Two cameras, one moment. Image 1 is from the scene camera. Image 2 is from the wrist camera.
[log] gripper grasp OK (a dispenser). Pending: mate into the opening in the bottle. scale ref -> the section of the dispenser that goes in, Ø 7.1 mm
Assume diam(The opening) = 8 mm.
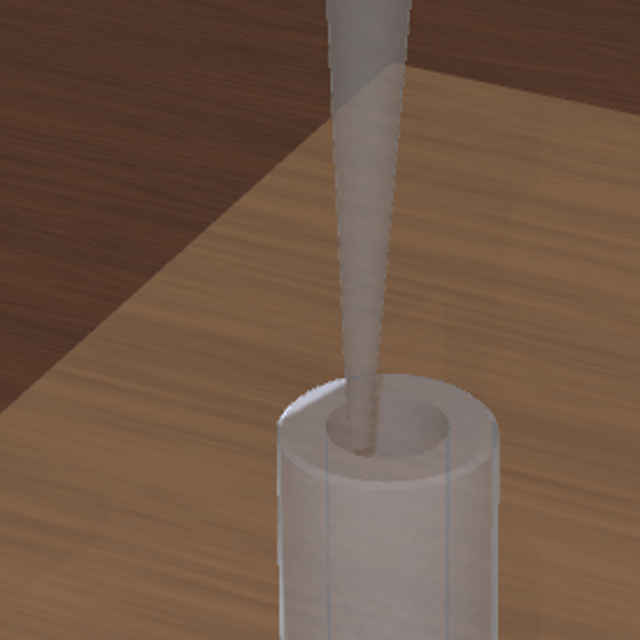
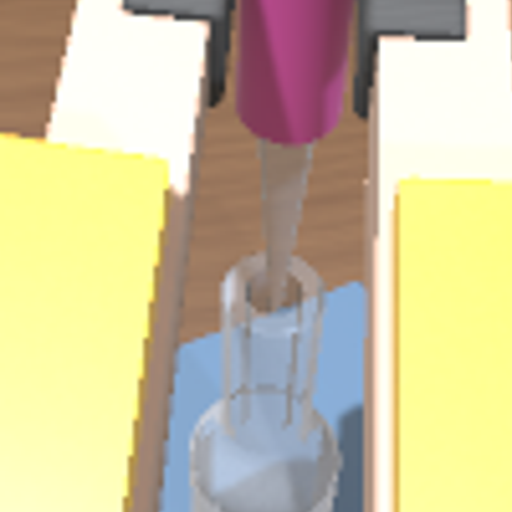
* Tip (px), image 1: [359, 444]
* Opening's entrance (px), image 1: [387, 426]
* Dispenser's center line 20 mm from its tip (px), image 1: [365, 159]
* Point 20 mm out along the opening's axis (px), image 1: [386, 147]
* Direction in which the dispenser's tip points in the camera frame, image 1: [-0.01, 0.92, 0.39]
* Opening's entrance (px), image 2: [274, 291]
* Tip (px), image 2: [275, 309]
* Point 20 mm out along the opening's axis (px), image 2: [278, 221]
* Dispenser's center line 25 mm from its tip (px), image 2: [281, 214]
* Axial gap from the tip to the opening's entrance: 0.0002 m
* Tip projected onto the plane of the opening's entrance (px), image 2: [275, 309]
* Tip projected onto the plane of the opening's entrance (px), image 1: [359, 446]
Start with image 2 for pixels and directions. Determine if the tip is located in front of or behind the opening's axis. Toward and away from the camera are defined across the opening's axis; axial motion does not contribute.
In front
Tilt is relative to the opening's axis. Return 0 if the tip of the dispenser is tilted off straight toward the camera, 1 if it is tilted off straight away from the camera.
0
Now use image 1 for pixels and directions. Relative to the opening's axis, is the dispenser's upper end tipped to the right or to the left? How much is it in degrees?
1° right
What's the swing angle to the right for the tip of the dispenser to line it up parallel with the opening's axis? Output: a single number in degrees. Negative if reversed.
1
